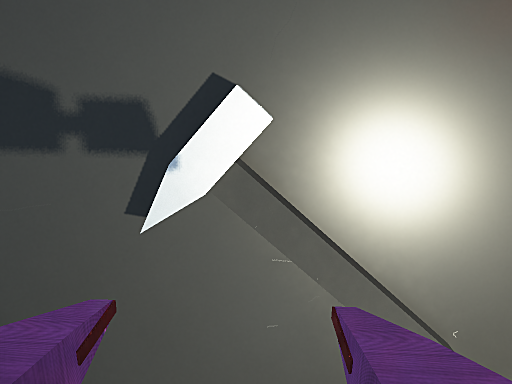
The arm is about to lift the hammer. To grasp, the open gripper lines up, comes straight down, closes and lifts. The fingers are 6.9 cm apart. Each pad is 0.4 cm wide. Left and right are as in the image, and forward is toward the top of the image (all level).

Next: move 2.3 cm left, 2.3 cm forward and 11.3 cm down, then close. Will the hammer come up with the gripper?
No.

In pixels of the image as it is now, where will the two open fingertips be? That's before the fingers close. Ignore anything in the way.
(148, 165) and (259, 168)

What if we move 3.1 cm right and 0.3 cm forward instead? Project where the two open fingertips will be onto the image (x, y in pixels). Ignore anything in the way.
(213, 298) and (431, 304)

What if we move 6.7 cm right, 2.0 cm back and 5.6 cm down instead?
(301, 274) and (442, 278)

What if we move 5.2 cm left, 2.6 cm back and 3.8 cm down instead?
(42, 306) and (195, 310)

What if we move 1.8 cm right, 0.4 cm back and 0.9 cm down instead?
(178, 300) and (377, 306)

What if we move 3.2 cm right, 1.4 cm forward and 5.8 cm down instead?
(229, 207) and (377, 211)
